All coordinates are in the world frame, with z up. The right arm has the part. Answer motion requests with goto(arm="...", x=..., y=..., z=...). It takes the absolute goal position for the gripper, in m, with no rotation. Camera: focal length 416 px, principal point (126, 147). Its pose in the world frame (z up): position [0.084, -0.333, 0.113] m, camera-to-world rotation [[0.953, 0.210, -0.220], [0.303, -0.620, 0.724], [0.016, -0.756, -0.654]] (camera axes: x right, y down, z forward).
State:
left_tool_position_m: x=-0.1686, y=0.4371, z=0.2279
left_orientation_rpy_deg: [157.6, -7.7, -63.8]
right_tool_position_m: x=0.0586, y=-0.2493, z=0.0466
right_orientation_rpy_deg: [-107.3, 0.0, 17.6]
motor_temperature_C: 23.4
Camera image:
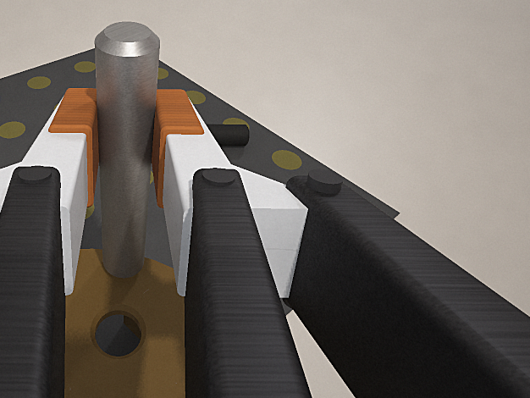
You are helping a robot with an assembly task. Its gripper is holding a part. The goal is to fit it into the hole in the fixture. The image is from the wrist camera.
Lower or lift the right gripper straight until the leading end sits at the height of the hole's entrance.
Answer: goto(arm="right", x=0.0586, y=-0.2493, z=0.0455)
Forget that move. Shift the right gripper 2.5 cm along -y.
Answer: goto(arm="right", x=0.0586, y=-0.2743, z=0.0466)
